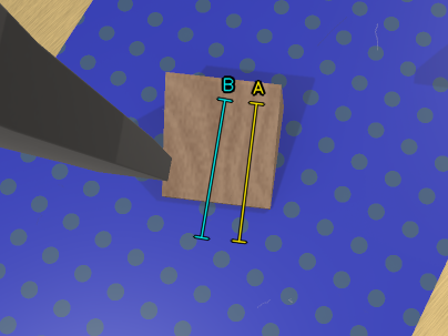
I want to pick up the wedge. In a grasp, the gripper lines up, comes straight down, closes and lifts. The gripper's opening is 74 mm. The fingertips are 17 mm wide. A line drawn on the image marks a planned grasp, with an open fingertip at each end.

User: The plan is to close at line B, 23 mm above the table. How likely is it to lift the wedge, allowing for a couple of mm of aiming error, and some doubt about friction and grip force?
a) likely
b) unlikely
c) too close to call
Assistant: b
